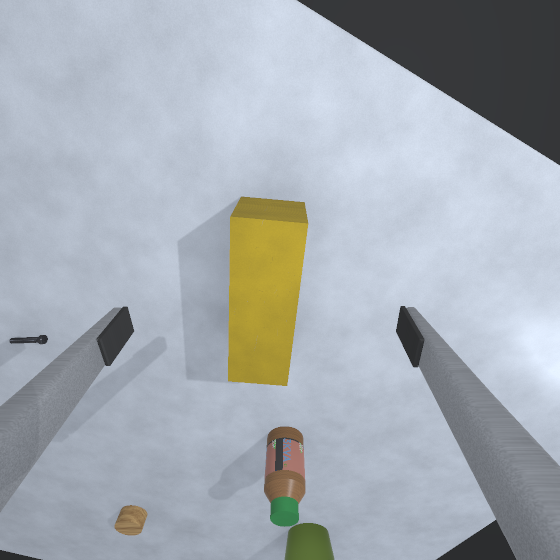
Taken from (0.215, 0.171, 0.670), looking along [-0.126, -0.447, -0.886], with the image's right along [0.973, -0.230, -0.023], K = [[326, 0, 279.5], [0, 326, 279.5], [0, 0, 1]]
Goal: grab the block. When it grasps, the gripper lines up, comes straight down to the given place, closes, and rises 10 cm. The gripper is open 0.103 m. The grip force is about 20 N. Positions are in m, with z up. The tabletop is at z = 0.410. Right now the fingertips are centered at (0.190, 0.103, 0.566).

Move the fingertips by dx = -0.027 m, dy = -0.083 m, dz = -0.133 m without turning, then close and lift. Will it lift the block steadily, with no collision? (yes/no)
yes

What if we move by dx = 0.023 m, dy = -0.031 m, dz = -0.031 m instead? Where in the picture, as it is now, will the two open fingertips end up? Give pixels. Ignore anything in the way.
(225, 325) and (430, 325)

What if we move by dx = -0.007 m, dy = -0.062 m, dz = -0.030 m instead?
(191, 380) and (376, 381)

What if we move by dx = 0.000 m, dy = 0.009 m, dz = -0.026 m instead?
(147, 269) and (378, 268)

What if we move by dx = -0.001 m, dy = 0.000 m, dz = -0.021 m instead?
(149, 292) and (381, 291)
